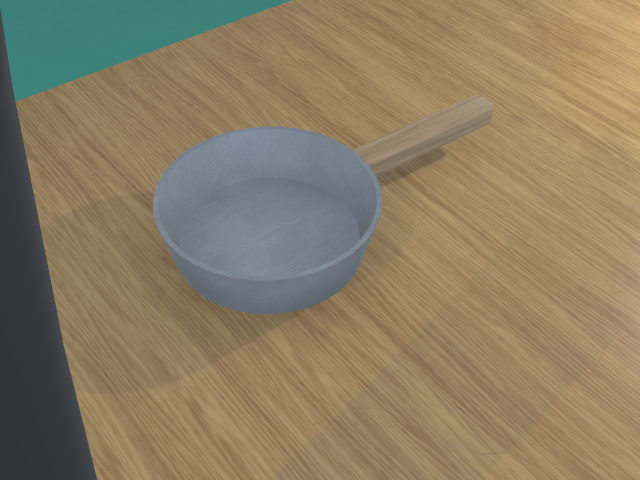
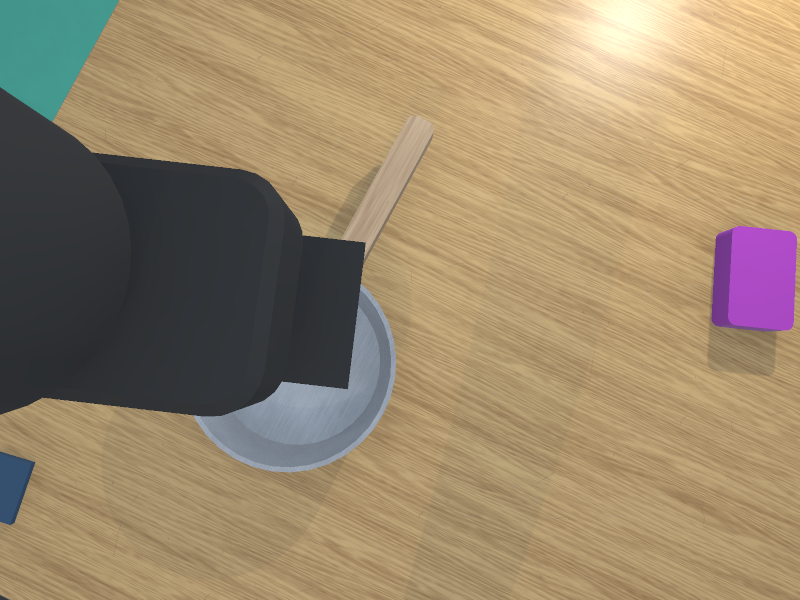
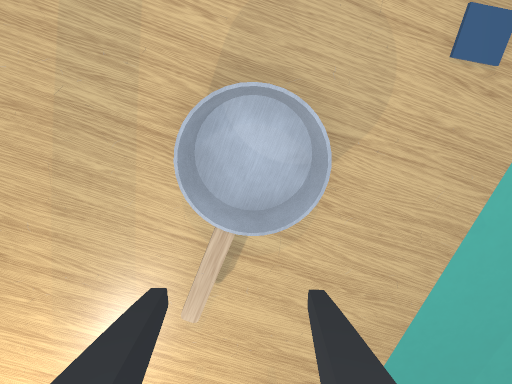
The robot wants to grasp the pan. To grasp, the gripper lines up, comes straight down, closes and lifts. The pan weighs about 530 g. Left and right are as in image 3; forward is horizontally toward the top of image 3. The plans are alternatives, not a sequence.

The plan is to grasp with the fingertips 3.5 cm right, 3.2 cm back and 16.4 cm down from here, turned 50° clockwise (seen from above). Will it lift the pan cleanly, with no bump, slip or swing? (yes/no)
no

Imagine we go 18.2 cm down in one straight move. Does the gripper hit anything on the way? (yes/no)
no

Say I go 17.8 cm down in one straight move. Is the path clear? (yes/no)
yes

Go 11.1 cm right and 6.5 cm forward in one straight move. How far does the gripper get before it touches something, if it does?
All the way
